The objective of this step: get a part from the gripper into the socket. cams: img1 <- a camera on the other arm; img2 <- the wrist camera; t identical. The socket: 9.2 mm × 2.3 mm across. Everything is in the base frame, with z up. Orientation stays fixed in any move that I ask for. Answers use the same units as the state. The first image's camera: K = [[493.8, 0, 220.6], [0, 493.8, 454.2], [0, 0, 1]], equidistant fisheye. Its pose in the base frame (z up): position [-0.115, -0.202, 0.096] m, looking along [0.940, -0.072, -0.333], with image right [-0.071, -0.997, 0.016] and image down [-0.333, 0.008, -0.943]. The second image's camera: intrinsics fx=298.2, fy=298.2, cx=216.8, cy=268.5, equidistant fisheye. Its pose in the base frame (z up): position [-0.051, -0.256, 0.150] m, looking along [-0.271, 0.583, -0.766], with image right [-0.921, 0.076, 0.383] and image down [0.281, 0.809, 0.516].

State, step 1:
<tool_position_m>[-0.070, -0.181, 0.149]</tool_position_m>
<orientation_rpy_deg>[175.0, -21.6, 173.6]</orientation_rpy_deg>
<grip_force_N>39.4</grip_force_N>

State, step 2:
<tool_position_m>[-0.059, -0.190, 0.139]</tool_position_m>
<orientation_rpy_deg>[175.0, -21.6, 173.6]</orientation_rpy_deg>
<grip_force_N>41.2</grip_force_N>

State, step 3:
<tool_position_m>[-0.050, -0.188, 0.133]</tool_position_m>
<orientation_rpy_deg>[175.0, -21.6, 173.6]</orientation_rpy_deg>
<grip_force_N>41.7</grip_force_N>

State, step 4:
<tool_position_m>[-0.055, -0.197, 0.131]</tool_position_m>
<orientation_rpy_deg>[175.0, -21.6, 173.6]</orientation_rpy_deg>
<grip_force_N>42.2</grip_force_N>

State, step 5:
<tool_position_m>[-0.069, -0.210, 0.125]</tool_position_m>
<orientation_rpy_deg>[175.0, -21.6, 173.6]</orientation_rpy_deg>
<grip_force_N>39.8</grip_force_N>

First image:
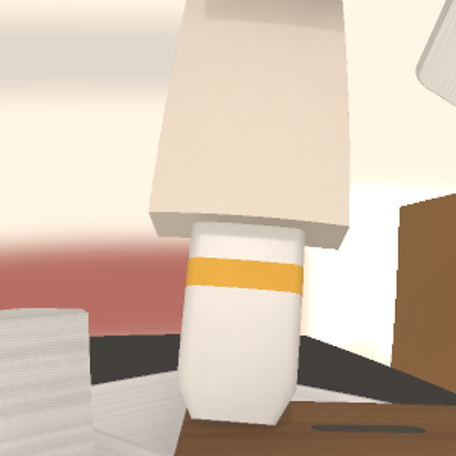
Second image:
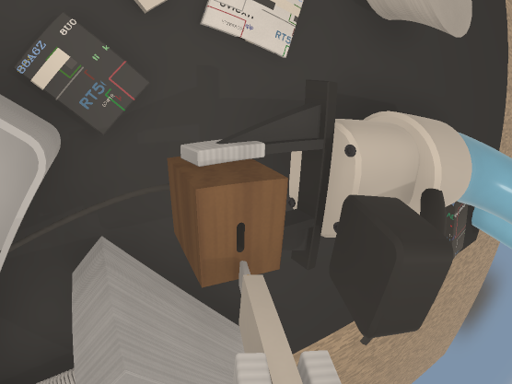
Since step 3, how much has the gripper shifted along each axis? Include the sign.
[-0.019, -0.022, -0.008]
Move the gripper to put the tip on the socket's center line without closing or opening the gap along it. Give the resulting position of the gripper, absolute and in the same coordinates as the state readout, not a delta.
[-0.069, -0.220, 0.125]
